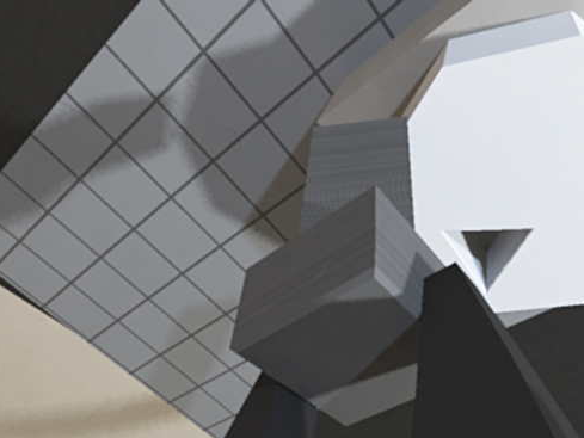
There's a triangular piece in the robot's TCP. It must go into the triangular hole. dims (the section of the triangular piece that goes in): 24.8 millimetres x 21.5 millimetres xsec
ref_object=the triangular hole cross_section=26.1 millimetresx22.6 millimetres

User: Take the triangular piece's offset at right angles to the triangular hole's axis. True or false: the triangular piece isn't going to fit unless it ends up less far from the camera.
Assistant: False
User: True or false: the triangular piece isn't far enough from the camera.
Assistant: True
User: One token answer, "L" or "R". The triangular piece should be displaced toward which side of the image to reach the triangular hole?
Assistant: R
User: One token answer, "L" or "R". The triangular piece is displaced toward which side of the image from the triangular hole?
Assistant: L
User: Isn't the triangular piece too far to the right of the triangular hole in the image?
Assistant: No
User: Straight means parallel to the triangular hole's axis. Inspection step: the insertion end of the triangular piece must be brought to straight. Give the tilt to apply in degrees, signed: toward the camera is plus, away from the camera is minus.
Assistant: -7.3°
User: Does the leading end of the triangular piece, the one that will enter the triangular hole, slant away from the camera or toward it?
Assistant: toward
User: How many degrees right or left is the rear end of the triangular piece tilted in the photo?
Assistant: 9.5° right.
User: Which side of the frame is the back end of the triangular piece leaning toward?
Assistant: Right
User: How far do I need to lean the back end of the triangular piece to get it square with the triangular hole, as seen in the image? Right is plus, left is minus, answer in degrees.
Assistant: -9.5°
